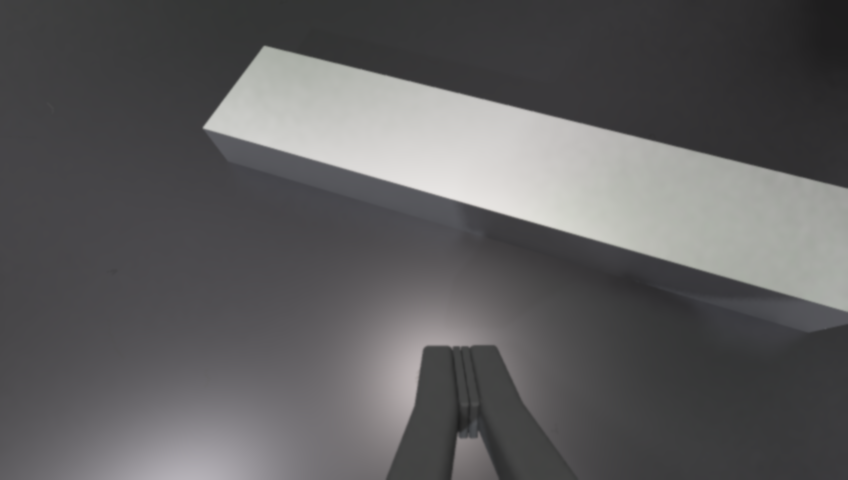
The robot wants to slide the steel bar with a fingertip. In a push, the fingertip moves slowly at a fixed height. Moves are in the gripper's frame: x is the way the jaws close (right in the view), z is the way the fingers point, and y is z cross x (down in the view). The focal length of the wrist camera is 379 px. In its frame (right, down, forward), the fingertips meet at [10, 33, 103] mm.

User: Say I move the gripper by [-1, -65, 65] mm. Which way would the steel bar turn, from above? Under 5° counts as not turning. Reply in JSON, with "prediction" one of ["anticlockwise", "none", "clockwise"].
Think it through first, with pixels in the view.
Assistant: The push goes from [460, 360] to [445, 106].
In the view, it goes mostly up.
The center of mass is at [507, 173]. Projected to the push's height, it's at [509, 167].
The push's line passes left of the center of mass.
Pushing up, left of the center of mass, turns it clockwise.
Answer: {"prediction": "clockwise"}

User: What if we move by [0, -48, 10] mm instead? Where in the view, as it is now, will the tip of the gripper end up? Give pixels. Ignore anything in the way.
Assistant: [461, 178]

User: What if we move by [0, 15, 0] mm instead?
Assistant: [458, 404]
